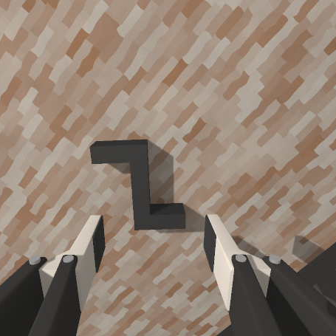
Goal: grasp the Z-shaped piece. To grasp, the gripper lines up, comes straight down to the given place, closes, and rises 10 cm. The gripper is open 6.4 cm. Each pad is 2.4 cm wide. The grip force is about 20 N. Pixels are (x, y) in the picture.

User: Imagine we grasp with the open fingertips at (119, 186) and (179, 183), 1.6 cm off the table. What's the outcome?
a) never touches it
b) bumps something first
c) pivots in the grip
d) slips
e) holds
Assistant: e
